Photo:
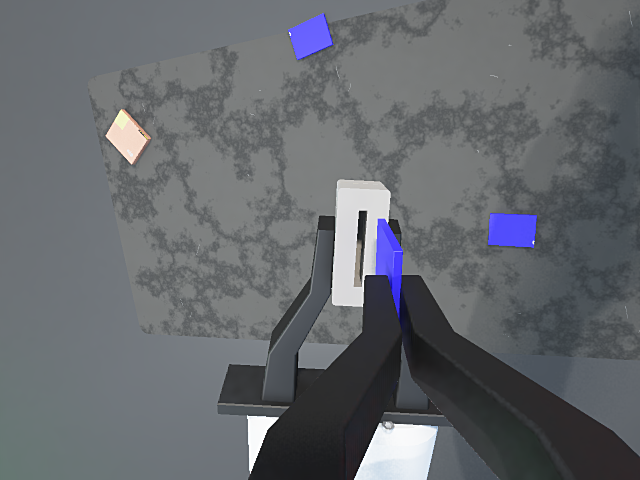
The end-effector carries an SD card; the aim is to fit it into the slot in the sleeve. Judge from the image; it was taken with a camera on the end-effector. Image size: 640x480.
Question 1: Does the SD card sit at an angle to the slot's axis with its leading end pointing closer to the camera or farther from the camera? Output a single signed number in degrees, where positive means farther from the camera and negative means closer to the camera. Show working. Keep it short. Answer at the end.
If it were straight, the SD card would be seen about 17° from end-on
It's seen about 19° from end-on
Its back end leans 19 - 17 = 2° farther from the camera, so its leading end points closer to the camera
Final answer: -2
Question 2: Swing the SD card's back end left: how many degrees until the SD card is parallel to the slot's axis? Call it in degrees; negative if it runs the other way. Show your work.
Leading end at (379, 257)
30 mm back along its center line: (394, 297)
If it were straight, that would be at (393, 292)
The difference has a component of 0.0 px left
At about 4.33 px/mm, that's 0.0 / 4.33 = 0.0 mm
Its back end leans asin(0.0 / 30) = 0° that way
Final answer: 0
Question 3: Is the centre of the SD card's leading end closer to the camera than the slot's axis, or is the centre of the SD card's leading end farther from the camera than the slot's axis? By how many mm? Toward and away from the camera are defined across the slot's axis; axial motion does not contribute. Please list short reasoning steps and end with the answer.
Leading end at (379, 257), slot at (360, 249)
Gap along the axis ≈ 7.5 mm
Pushed straight in, it lands at (377, 251)
Its miss has a component of 6.7 px farther from the camera
Scale that way ≈ 3.11 px/mm
Offset = 6.7 / 3.11 = 2.2 mm
Final answer: 2.2 mm farther
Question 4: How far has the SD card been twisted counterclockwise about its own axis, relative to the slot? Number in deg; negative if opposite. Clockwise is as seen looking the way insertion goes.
3
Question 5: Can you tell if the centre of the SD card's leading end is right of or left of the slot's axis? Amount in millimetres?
4.7 mm right
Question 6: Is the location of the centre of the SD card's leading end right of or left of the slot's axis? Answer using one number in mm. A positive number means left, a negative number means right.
-4.7
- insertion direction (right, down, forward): [0.02, -0.23, 0.97]
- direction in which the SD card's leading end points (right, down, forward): [0.01, -0.27, 0.96]
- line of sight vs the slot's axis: 15 degrees
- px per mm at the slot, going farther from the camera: 3.1
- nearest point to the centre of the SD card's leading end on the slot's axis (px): (362, 255)
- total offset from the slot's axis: 5.2 mm
